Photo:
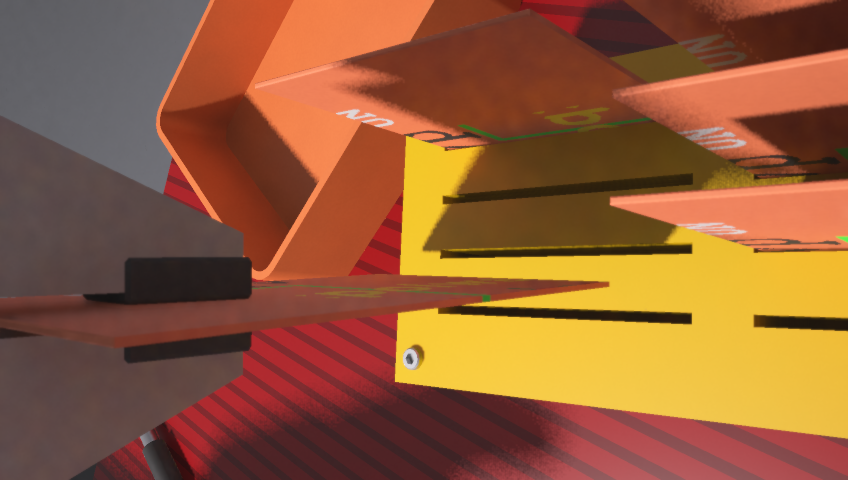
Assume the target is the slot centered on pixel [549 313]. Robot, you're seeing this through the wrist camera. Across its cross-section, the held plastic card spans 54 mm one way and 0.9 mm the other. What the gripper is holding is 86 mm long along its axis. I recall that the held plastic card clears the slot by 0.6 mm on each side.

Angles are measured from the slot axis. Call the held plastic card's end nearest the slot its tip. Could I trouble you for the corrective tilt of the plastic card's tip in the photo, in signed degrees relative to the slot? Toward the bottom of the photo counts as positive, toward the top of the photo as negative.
+6.5°
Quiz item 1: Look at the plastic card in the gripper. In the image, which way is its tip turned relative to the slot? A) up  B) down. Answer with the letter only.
A
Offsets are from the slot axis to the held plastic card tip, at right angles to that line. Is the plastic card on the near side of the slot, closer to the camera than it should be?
No
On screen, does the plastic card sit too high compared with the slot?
Yes
